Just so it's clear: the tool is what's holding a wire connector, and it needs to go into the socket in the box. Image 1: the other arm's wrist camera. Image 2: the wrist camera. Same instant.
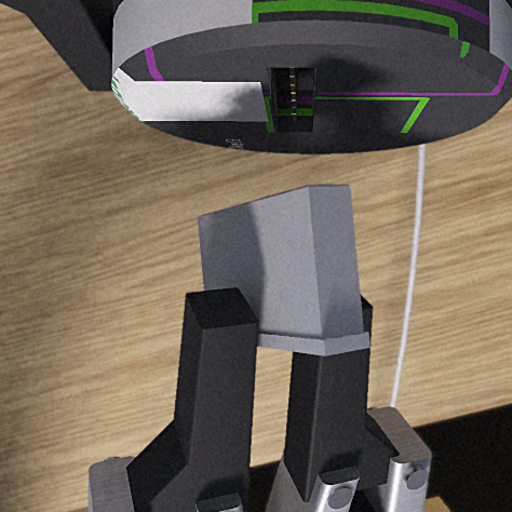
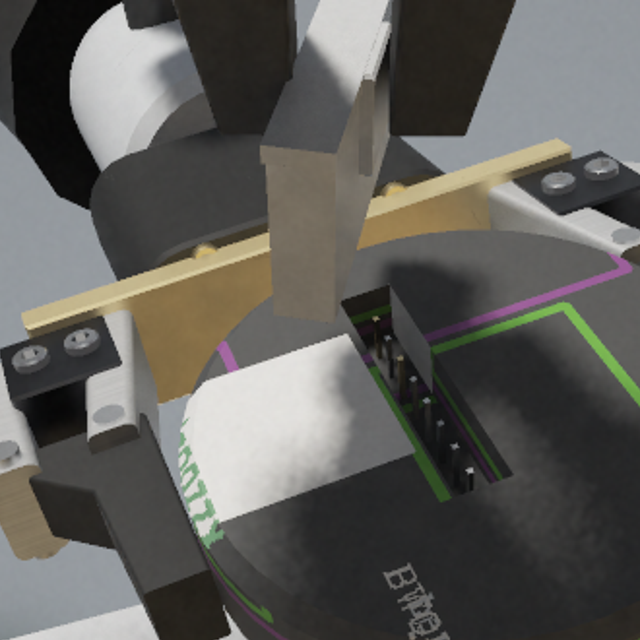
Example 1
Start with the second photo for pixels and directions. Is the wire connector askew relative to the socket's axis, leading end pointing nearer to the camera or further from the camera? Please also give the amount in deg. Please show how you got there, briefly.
Leading end at (337, 216)
20 mm back along its center line: (338, 60)
If it were straight, that would be at (317, 60)
The difference has a component of 1.3 px nearer to the camera
At about 5.03 px/mm, that's 1.3 / 5.03 = 0.3 mm
Its rear end leans asin(0.3 / 20) = 1° that way, so its leading end points further from the camera
So: Further, 1°
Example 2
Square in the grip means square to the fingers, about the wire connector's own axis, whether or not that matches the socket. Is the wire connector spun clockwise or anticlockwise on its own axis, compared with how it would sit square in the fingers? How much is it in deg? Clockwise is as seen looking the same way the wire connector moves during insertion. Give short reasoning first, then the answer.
Across its leading end, its midline runs from (309, 213) to (365, 220)
Square in the fingers, that would run from (308, 216) to (365, 217)
So it's rolled about 11° clockwise
So: Clockwise, 11°
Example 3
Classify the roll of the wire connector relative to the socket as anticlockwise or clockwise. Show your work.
Across its leading end, its midline runs from (309, 213) to (365, 220)
Matched to the socket, that would run from (310, 223) to (363, 210)
So it's rolled about 32° clockwise
So: Clockwise
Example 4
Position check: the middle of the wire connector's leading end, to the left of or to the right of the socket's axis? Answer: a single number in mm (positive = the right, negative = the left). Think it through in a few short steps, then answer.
Leading end at (337, 216), socket at (419, 381)
Gap along the axis ≈ 18.8 mm
Pushed straight in, it lands at (352, 334)
Its miss has a component of 62.2 px to the left
Scale that way ≈ 7.88 px/mm
Offset = 62.2 / 7.88 = 7.9 mm
So: -7.9
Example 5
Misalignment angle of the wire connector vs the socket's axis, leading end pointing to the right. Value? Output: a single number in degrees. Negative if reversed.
-6
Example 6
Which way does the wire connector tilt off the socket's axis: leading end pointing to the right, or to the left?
Left
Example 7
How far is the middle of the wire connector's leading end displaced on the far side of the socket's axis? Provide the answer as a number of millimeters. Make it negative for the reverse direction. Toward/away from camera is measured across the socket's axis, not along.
9.7
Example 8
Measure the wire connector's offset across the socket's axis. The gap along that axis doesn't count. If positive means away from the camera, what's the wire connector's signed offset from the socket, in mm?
+9.7 mm
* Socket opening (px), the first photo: (293, 105)
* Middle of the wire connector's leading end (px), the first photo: (262, 202)
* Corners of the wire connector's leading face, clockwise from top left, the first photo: (197, 215), (308, 184), (350, 183), (231, 214)
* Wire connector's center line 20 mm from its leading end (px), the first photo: (274, 330)
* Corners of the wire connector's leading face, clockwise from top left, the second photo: (339, 126), (391, 132), (334, 325), (273, 316)
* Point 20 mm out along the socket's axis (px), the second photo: (410, 253)
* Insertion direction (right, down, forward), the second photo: [0.10, 0.65, 0.76]
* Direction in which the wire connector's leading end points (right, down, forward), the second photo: [0.00, 0.64, 0.77]
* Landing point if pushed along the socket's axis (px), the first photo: (263, 83)
